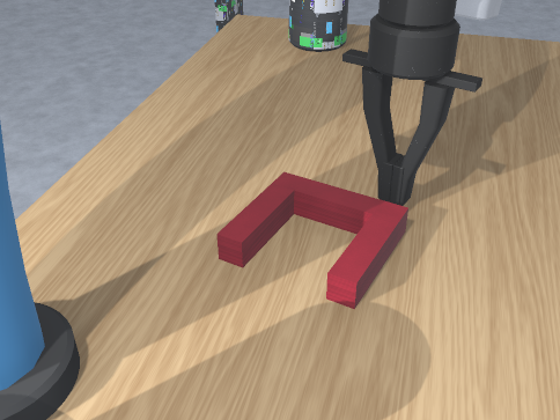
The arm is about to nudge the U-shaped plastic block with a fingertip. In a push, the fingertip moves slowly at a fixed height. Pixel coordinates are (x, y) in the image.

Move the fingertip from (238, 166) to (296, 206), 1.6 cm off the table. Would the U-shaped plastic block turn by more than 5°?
No.
